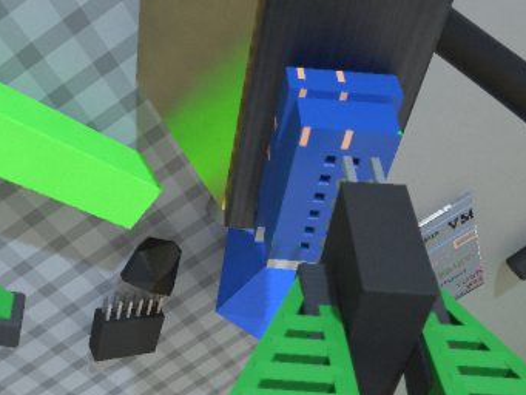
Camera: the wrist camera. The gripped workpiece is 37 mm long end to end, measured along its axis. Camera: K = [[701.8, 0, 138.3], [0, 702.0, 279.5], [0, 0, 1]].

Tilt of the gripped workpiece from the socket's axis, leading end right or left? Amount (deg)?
right, 0.5°
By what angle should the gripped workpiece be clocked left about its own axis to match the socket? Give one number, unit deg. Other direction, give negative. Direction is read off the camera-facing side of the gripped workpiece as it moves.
-2.2
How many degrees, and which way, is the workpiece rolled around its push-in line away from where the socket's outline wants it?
2.2° counterclockwise.
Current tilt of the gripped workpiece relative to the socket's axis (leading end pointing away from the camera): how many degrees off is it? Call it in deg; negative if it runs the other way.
1.0
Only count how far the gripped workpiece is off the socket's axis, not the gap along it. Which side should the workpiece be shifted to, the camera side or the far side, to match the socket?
The far side, 11.4 mm.
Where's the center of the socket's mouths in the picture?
(328, 207)
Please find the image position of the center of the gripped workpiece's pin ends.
(345, 212)
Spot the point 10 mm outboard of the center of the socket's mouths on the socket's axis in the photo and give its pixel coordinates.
(333, 236)
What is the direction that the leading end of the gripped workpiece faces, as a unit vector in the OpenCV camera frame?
[0.08, -0.70, 0.71]
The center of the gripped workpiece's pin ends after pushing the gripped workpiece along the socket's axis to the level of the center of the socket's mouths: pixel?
(335, 164)
